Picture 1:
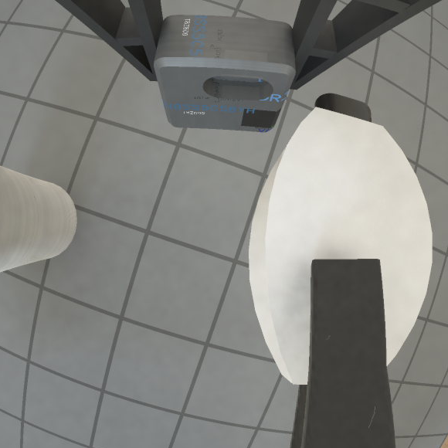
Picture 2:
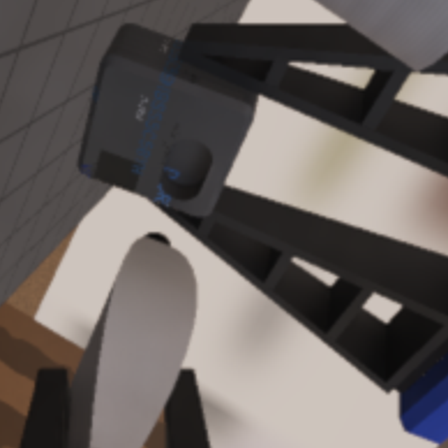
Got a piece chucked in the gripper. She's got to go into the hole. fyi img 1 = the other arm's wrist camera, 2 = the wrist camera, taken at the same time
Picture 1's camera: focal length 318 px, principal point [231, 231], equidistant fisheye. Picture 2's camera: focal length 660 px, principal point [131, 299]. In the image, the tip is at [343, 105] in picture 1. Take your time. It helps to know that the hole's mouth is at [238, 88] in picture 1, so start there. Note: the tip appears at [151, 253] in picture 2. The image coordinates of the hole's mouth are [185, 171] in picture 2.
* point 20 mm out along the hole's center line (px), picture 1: [234, 163]
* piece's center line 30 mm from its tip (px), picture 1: [343, 216]
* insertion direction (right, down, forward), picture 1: [0.04, -0.99, 0.15]
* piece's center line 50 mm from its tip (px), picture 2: [114, 409]
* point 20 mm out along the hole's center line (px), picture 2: [166, 228]
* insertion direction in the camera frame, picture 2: [0.24, -0.72, 0.65]
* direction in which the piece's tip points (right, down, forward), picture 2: [0.17, -0.68, 0.72]
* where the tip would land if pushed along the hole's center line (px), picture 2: [152, 250]
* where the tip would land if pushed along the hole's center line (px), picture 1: [342, 102]
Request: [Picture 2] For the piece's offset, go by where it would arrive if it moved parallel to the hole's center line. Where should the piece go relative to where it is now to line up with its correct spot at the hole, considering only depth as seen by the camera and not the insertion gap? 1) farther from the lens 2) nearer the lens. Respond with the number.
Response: 2
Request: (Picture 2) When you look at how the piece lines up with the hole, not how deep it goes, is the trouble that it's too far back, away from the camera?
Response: Yes
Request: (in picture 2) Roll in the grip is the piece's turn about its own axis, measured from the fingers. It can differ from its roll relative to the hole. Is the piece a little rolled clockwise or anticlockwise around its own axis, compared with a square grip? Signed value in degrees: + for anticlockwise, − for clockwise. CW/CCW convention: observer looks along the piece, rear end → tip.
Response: -18
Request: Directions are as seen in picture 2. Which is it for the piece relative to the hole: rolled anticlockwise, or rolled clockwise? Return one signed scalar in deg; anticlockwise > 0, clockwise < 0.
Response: -3
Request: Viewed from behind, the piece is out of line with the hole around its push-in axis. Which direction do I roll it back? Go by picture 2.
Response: Counterclockwise
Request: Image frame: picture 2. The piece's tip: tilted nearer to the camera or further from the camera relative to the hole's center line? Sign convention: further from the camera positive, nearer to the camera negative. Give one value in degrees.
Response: +5
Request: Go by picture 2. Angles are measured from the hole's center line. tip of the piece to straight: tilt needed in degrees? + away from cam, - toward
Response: -5°
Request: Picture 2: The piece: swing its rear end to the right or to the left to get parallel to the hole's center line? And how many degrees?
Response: left, 3°
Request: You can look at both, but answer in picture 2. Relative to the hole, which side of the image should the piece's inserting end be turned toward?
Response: Right
